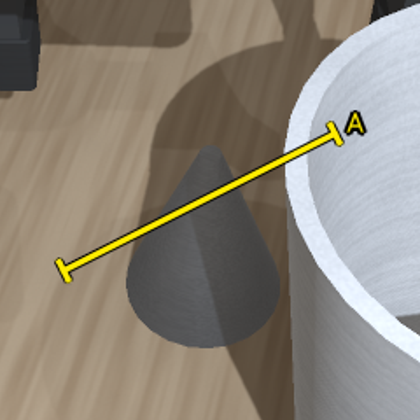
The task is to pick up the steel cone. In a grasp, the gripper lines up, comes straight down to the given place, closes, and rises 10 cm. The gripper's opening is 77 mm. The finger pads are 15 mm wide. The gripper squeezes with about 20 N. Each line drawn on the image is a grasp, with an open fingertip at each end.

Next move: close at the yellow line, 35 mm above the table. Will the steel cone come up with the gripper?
Yes.
